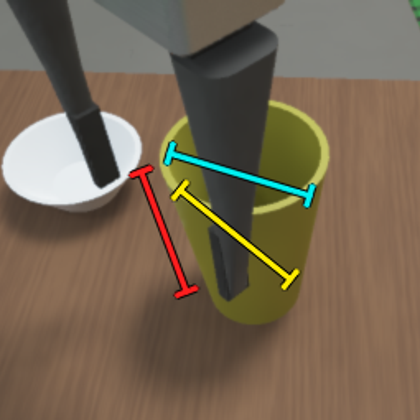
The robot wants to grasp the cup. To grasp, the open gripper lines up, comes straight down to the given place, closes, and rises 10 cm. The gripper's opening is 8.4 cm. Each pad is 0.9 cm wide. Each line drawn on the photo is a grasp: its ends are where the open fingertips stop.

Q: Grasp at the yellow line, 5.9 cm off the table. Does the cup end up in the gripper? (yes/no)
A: yes
